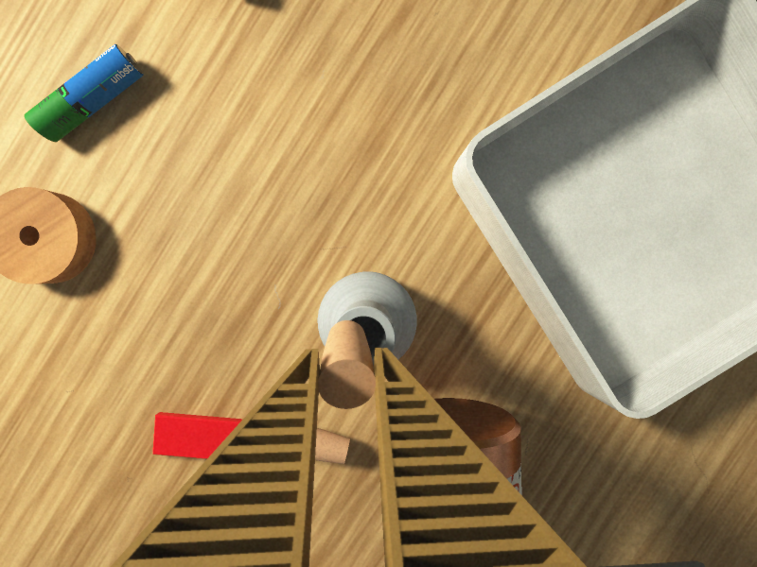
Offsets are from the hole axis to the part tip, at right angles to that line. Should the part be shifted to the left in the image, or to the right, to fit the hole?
It should be shifted to the right.
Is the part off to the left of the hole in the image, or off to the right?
It's off to the left.
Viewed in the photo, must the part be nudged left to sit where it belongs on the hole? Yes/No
No
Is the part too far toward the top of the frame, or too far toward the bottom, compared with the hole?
Too far toward the top
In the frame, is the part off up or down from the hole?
up
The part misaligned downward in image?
No
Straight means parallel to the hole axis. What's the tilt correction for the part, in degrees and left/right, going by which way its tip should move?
4° right
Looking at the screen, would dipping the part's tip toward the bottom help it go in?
Yes
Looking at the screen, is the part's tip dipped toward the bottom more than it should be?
No
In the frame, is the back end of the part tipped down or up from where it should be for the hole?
down
